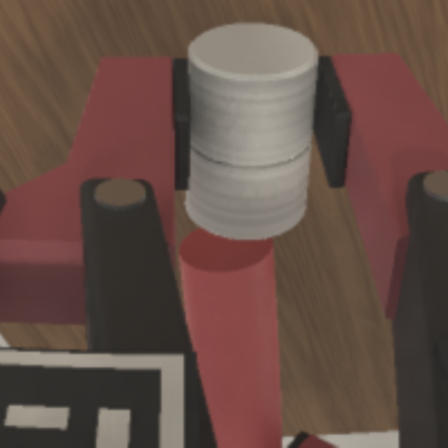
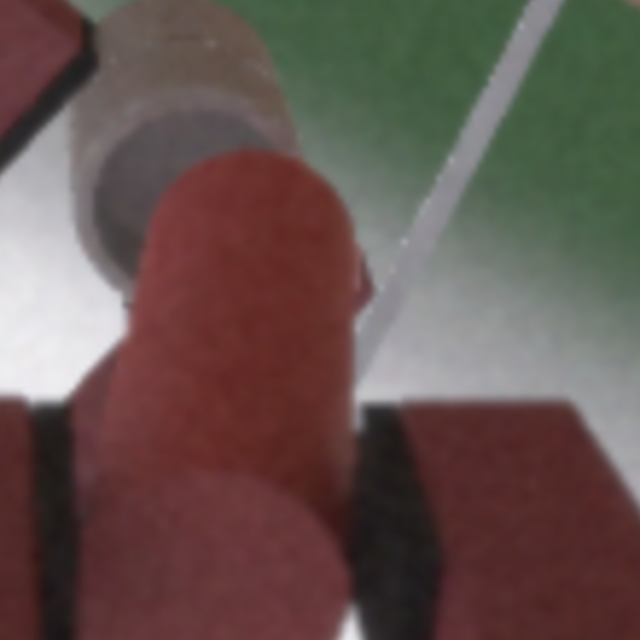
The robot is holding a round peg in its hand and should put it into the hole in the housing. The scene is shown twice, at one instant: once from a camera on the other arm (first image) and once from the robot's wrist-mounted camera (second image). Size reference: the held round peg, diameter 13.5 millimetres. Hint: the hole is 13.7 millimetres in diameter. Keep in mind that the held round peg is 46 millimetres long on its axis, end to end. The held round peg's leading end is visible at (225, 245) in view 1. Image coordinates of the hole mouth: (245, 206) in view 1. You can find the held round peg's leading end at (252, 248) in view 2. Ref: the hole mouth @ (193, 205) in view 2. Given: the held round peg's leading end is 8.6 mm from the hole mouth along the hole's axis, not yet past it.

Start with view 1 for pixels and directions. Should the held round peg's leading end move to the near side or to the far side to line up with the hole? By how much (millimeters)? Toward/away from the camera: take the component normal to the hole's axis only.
2 mm to the near side
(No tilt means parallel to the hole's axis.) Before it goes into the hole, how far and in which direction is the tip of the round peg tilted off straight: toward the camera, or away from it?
4° away from the camera
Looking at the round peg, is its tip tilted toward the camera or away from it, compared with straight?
away
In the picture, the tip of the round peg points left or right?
left
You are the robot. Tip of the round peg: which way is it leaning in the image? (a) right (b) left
b
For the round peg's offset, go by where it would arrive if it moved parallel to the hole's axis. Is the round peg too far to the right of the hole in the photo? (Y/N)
N
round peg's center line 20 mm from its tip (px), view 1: (234, 352)
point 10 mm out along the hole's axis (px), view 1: (241, 262)
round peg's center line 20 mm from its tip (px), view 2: (236, 376)
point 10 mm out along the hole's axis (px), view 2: (204, 260)
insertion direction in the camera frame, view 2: [0.06, -0.32, 0.95]
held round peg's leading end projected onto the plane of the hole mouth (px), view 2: (240, 201)
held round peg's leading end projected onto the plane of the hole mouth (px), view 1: (228, 197)
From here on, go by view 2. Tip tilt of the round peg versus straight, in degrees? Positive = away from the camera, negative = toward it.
+2°
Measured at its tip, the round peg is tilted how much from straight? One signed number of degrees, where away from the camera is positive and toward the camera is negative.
+2°
